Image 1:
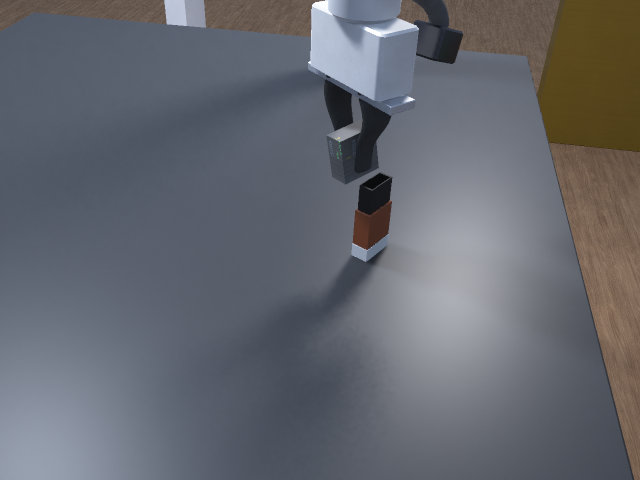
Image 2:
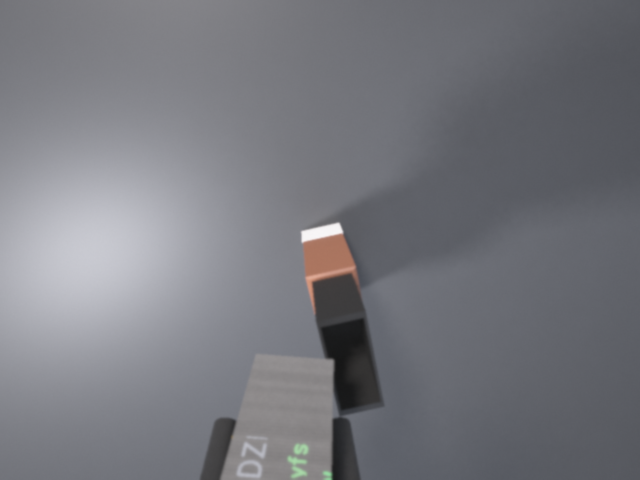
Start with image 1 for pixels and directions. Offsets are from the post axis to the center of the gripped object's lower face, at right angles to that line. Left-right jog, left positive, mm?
-15.4 mm
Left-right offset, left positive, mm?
15.4 mm
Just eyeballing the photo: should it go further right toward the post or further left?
It should go further right.
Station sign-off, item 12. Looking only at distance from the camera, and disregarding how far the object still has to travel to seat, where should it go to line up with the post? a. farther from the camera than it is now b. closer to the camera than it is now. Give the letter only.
b
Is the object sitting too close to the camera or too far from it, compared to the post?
Too far
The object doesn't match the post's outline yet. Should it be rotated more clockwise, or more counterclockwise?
It should be rotated more counterclockwise.
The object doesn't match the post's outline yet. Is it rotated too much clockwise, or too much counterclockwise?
It's rotated too much clockwise.
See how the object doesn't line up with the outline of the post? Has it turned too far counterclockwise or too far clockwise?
clockwise
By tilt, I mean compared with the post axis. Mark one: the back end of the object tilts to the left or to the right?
left
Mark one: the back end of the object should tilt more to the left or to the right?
right
